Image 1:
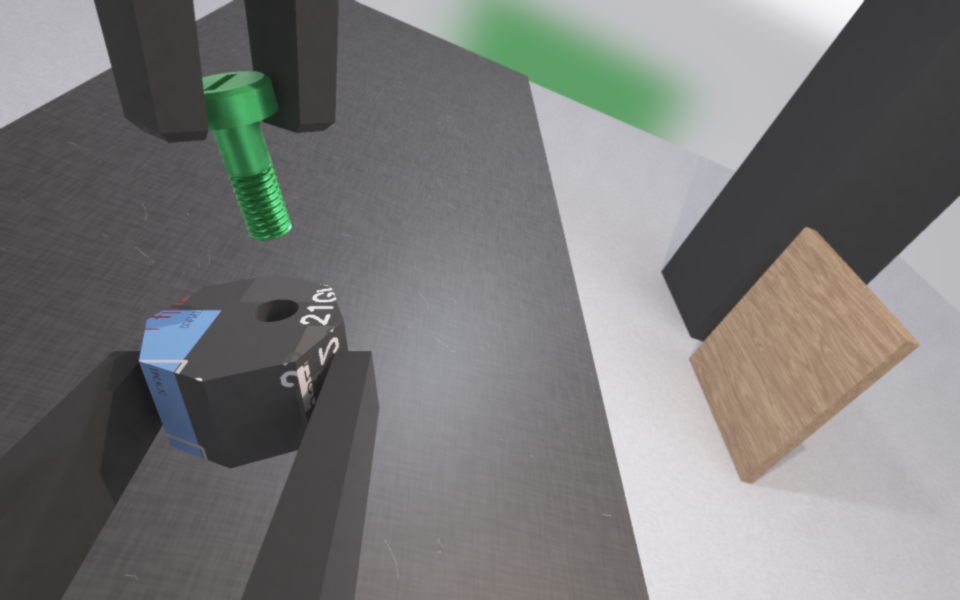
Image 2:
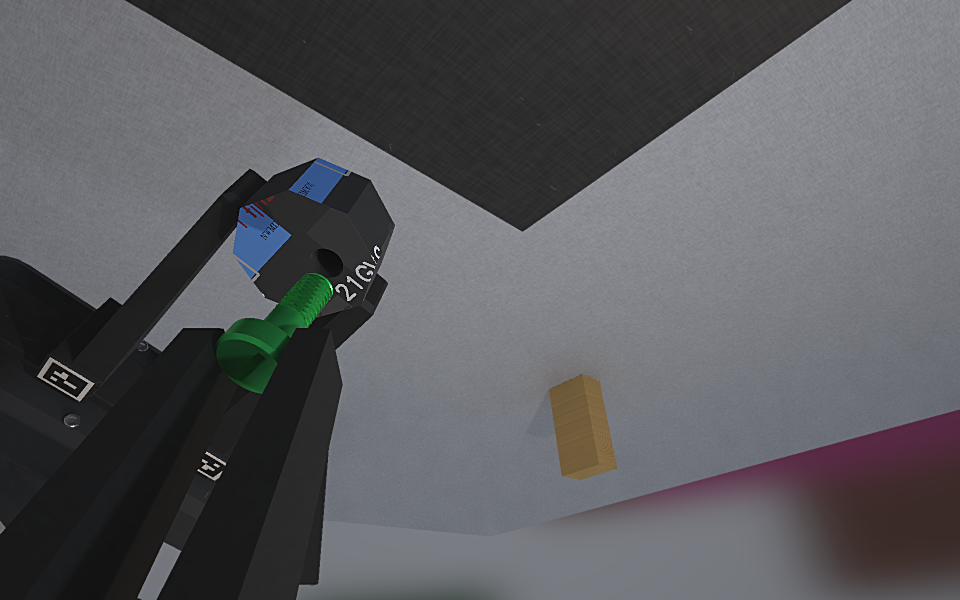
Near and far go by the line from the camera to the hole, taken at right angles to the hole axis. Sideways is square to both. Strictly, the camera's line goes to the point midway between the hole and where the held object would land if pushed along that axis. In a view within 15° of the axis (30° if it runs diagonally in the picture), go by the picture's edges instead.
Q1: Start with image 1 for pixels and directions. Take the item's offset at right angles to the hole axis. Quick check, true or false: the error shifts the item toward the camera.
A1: False

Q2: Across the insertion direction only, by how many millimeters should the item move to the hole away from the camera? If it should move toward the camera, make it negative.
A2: -4 mm

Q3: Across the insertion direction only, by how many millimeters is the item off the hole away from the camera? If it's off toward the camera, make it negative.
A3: +4 mm

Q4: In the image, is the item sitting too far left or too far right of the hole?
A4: Right

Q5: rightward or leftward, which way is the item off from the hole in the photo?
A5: rightward

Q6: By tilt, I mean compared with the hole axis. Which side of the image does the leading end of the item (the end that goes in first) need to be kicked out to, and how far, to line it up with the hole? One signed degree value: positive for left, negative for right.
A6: 6°

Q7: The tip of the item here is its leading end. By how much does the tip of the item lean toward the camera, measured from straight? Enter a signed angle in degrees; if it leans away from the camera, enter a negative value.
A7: -3°
